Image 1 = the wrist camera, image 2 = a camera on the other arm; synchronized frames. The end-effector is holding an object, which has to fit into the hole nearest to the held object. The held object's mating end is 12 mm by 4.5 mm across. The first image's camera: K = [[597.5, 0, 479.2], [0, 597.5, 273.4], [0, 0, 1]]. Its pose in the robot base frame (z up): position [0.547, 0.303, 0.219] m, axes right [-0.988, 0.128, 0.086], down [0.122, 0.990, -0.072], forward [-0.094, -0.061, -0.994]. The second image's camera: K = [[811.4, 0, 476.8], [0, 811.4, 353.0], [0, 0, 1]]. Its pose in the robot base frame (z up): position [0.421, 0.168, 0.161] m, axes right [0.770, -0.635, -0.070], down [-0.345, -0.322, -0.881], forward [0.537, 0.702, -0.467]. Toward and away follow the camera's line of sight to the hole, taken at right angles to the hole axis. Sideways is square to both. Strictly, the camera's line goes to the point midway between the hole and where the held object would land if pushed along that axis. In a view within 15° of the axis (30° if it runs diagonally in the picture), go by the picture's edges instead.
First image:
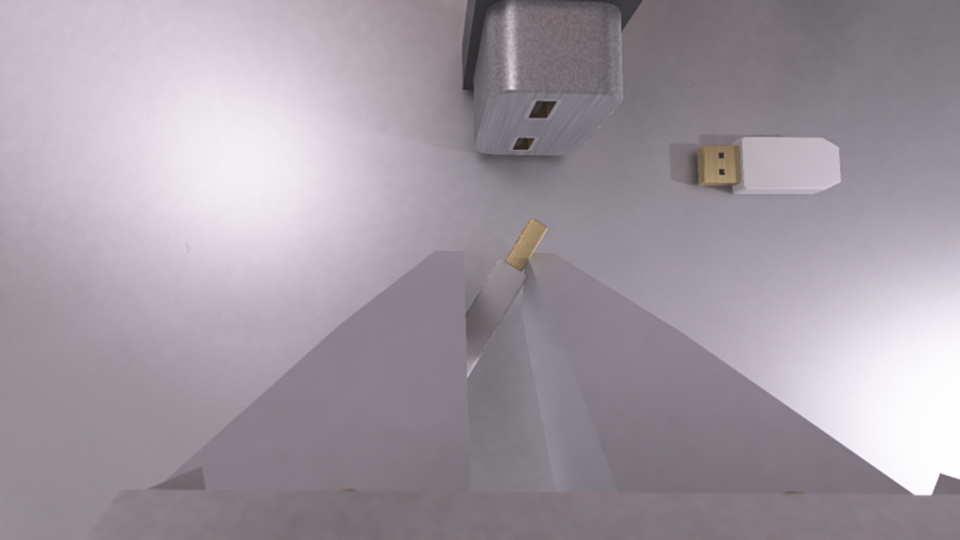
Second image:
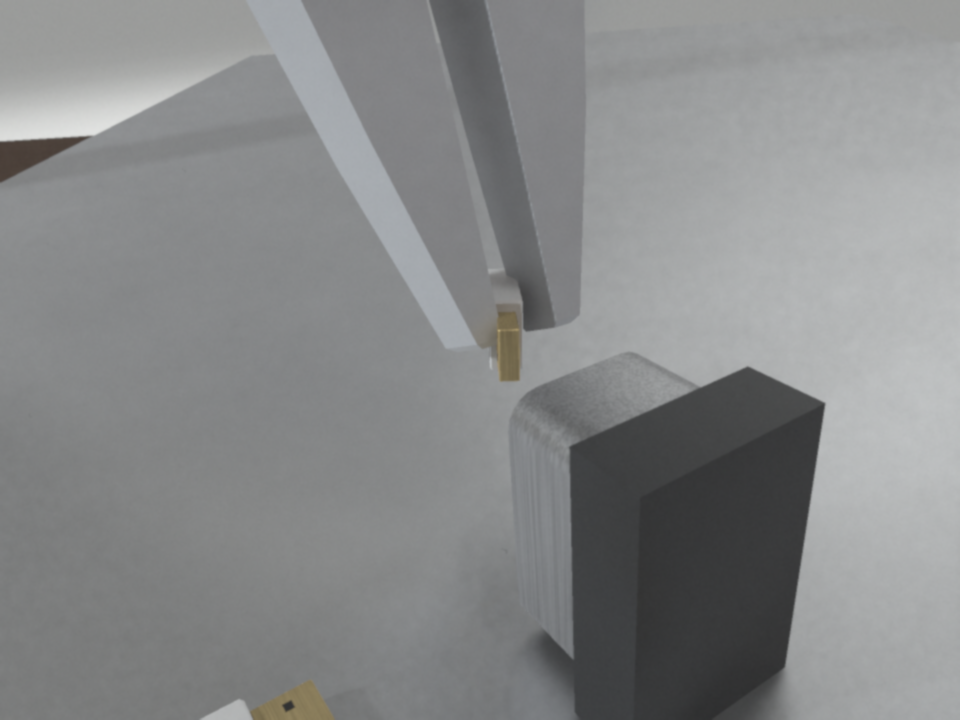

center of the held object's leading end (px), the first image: (537, 224)
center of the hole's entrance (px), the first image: (542, 109)
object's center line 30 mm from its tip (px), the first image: (473, 332)
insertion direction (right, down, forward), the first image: [-0.01, -1.00, 0.07]
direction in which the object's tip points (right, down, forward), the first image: [0.51, -0.86, 0.00]
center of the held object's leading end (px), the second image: (509, 356)
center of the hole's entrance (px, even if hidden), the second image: (588, 416)
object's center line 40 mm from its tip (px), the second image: (500, 299)
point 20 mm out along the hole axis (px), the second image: (525, 375)
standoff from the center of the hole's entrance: 28.1 mm
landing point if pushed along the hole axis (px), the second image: (594, 411)
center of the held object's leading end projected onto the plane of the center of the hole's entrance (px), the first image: (536, 108)
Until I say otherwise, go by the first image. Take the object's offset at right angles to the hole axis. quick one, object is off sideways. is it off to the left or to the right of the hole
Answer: to the left
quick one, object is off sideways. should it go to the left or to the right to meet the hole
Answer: to the right
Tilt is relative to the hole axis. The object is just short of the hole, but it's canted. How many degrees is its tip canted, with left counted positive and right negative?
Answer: -31°
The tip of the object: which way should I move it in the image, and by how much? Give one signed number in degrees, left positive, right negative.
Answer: 31°
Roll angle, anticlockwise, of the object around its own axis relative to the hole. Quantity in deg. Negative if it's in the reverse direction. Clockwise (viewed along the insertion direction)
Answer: 4
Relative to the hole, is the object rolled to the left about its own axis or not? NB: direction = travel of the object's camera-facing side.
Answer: yes
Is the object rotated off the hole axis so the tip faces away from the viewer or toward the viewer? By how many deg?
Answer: toward, 1 degree
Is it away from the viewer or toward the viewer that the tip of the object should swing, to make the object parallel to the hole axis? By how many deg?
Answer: away, 1 degree
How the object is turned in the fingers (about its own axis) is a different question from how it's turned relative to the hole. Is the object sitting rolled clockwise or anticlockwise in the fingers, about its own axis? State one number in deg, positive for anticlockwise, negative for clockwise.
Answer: 3
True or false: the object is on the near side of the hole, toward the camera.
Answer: True
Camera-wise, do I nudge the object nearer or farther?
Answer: farther
